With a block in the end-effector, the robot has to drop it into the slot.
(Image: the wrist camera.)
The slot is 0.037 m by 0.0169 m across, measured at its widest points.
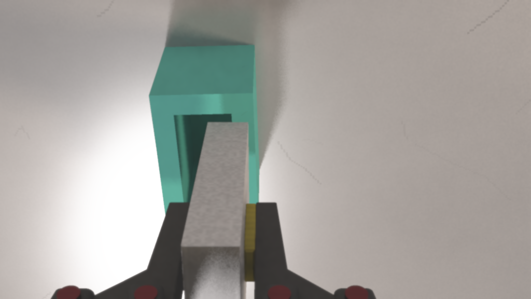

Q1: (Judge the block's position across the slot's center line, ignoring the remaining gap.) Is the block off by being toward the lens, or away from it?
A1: Toward the lens, 7.7 mm.
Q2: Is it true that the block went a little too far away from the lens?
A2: No
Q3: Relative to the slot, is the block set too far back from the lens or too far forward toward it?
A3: Too far forward toward the lens, 7.7 mm.
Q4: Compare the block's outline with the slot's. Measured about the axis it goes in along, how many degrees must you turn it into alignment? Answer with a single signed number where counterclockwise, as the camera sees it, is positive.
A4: +2 degrees
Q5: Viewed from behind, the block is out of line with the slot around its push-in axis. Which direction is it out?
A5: Clockwise
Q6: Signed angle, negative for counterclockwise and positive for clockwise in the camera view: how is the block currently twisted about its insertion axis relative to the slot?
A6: 2°
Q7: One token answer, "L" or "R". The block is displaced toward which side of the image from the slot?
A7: R
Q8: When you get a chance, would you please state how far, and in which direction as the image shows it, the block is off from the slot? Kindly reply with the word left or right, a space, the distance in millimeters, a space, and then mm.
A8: right 6.7 mm
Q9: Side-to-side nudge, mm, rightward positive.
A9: -6.7 mm
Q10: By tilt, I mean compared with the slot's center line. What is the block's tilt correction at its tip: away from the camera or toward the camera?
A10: The tip needs 8° toward the camera.
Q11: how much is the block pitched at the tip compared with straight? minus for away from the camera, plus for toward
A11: -8°
